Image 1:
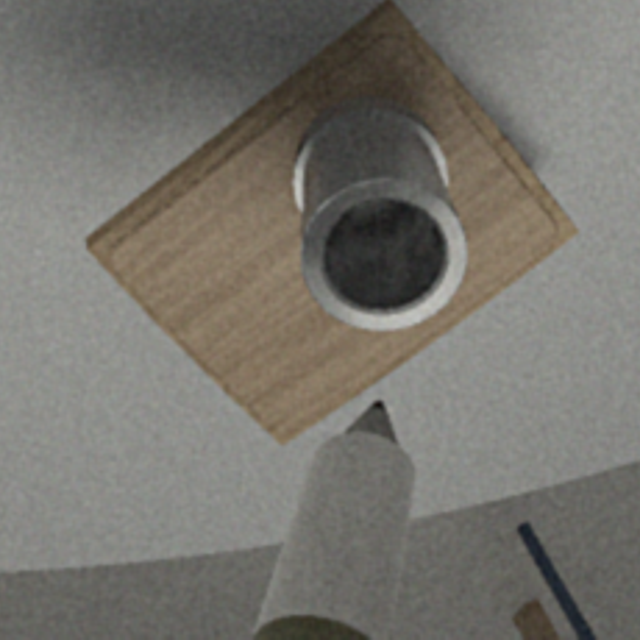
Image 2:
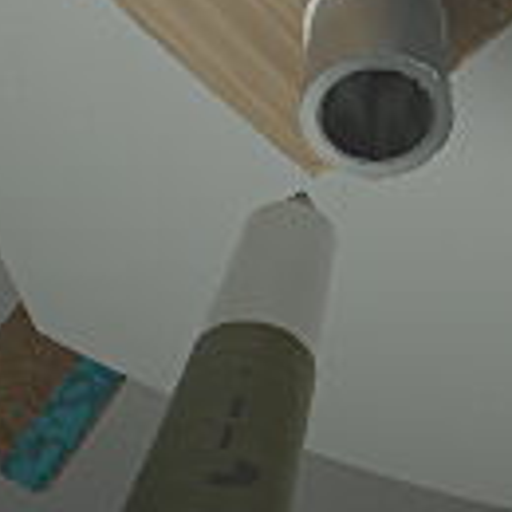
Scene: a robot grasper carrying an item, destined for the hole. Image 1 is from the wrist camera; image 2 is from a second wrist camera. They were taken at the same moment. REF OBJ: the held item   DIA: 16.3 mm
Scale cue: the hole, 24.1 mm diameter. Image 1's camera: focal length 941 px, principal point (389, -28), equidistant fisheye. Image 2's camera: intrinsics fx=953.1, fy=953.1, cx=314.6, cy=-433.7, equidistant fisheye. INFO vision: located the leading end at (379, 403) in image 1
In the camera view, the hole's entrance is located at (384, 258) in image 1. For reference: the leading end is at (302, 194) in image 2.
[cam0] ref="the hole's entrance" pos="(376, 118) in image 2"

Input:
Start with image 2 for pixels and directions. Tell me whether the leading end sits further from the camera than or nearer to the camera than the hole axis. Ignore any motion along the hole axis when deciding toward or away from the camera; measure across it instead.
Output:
nearer

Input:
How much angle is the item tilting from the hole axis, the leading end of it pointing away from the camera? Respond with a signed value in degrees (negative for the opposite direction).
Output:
11

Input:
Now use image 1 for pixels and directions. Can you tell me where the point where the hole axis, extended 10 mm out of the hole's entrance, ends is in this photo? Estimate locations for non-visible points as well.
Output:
(388, 279)

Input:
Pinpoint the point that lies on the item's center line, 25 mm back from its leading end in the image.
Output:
(358, 493)

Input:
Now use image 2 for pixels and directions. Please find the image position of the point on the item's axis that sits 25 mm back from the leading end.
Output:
(285, 255)

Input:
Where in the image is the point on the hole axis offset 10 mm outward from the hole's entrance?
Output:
(376, 142)

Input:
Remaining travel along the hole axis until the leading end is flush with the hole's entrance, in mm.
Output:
32.2 mm

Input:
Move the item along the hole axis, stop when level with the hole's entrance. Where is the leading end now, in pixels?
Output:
(311, 110)

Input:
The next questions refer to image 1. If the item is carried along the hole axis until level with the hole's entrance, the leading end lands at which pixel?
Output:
(368, 318)

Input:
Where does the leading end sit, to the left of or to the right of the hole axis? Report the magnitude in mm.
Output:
left, 5.0 mm

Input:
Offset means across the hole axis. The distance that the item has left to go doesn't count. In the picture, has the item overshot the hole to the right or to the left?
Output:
It has overshot to the left.
